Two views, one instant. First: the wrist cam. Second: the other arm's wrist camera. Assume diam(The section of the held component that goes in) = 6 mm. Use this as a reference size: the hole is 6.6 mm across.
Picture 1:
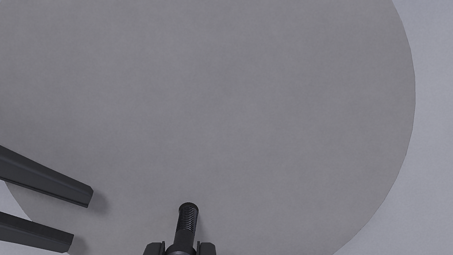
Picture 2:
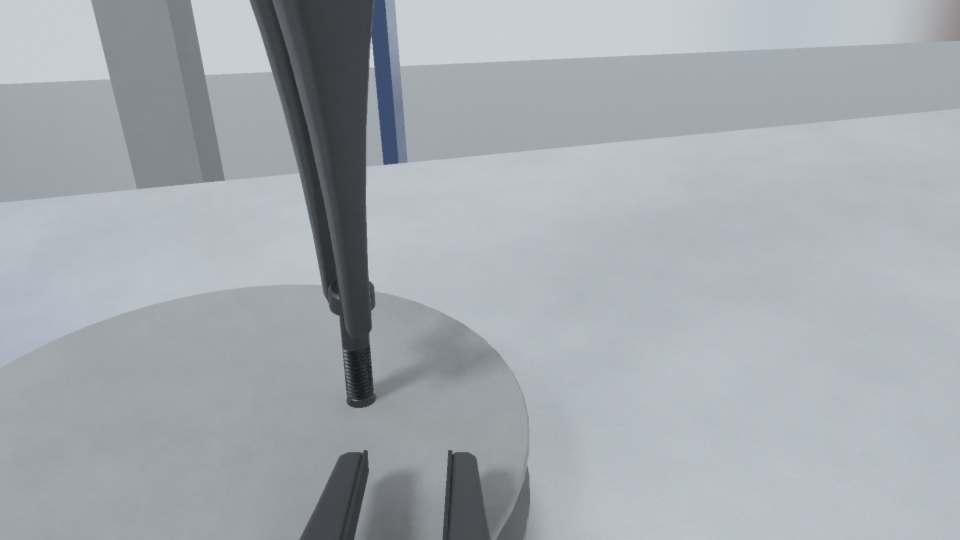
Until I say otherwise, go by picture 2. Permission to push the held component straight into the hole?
No. Tilt the held component's tail end 2 deg away from the viewer, pivoting on its tip. Then slide it straight in.
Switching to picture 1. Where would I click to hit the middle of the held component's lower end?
(188,212)
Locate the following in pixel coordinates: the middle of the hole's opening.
(188,211)
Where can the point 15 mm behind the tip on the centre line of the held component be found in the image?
(183,240)
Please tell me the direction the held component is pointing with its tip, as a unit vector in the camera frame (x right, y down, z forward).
[0.03, -0.38, 0.92]
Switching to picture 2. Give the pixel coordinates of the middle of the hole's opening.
(361,399)
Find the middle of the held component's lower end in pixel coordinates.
(360,394)
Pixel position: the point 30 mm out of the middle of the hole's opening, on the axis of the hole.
(346,276)
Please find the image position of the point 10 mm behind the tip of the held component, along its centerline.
(357,356)
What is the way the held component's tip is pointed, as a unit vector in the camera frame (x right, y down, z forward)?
[0.00, 0.88, 0.47]
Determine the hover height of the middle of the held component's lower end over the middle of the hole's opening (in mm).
1.3 mm
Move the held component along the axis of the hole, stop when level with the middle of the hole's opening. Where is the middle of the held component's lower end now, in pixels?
(360,398)
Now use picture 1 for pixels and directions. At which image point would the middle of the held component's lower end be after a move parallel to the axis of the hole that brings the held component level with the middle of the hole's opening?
(189,210)
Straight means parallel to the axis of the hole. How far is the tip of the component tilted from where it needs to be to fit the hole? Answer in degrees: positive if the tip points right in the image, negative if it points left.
+2°
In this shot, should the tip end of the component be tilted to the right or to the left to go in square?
It should be tilted to the left.
